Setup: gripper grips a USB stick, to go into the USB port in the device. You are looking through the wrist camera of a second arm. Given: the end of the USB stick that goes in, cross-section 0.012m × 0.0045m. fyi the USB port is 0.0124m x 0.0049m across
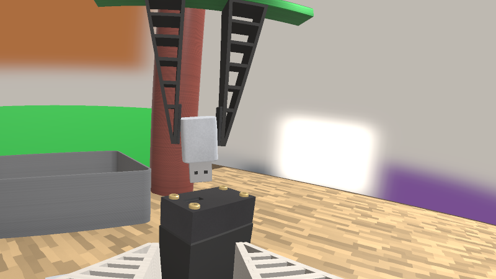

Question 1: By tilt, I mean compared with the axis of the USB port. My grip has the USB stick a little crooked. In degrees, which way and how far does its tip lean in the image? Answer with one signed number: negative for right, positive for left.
-6°

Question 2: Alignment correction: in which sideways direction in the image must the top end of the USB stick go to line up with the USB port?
Right

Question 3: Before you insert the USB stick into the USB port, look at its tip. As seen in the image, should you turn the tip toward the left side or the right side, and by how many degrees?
The left side, 6 degrees

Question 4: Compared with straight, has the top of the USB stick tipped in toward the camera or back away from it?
It has tipped 8 degrees in toward the camera.

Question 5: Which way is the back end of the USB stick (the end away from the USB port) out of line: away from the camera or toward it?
Toward it

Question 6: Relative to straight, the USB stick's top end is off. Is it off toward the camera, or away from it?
toward

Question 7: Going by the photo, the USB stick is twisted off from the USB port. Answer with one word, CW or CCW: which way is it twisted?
CW

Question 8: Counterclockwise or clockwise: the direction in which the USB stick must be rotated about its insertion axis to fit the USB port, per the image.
counterclockwise

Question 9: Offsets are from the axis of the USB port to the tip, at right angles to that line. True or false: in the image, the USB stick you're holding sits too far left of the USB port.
False

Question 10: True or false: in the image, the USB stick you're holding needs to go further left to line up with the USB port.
True

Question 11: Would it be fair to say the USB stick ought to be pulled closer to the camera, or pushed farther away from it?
pushed

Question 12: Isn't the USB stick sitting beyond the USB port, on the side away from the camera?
No
